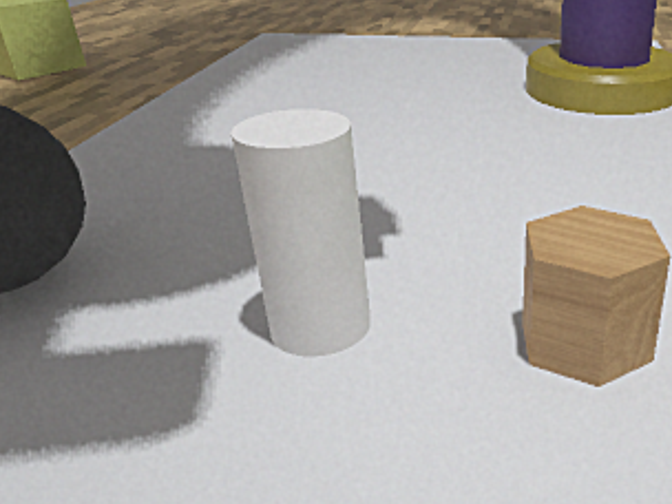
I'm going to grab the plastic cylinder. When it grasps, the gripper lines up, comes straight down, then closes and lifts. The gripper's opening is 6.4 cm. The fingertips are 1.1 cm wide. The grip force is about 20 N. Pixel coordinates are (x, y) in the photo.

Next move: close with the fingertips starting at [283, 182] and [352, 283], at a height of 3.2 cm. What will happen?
It's held firmly, and lifts cleanly.
